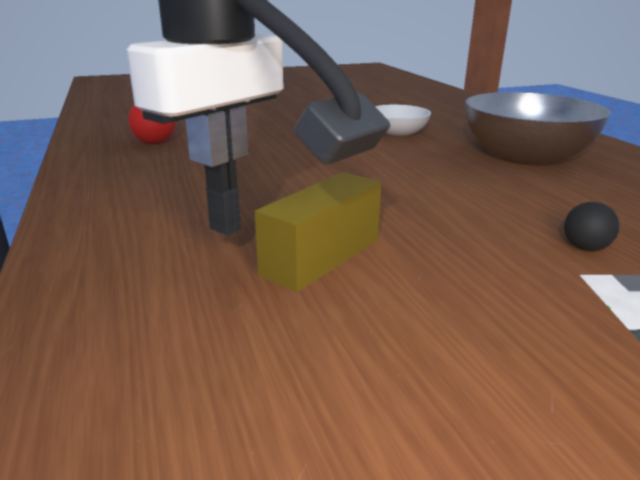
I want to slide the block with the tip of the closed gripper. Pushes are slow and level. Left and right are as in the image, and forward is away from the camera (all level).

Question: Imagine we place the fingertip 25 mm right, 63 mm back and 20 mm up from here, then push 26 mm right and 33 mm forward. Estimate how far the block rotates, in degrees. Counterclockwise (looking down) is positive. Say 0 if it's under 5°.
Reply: 0
